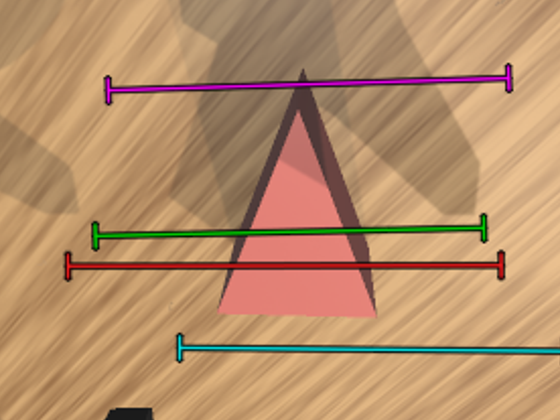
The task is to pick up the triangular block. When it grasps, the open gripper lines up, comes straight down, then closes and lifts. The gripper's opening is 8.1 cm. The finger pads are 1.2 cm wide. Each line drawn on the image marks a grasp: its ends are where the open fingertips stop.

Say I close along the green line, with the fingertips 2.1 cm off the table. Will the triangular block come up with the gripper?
Yes
